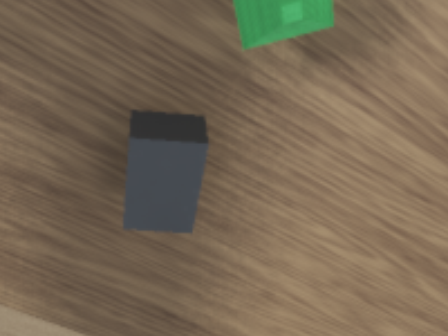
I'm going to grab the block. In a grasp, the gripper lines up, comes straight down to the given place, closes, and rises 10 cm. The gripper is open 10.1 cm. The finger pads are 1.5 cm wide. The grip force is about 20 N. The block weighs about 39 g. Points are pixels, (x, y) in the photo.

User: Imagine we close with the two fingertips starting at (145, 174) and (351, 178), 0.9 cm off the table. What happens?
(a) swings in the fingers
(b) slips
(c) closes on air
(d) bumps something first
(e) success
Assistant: d
